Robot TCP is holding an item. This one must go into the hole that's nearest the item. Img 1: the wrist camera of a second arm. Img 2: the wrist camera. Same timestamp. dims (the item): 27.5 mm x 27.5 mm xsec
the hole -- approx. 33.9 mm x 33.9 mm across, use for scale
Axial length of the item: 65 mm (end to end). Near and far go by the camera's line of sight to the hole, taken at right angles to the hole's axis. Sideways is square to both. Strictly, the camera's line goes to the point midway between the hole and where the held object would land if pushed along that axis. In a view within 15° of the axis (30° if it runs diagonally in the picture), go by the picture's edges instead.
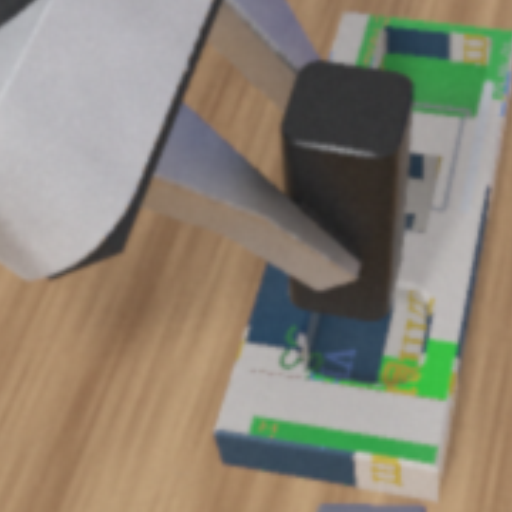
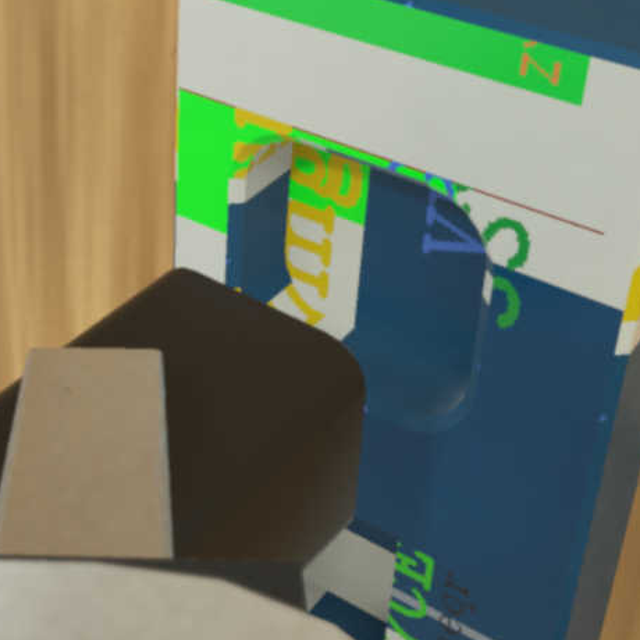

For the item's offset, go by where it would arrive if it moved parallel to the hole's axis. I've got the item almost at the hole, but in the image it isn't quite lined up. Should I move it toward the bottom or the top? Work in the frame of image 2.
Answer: top

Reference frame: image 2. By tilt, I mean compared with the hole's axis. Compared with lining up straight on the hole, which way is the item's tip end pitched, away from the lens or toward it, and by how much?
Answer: Toward the lens, 3°

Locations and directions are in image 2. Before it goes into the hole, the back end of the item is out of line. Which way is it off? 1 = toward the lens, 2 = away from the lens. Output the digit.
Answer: 2

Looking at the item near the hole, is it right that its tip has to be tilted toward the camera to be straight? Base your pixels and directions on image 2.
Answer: No

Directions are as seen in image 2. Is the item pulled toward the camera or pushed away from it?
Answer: pulled
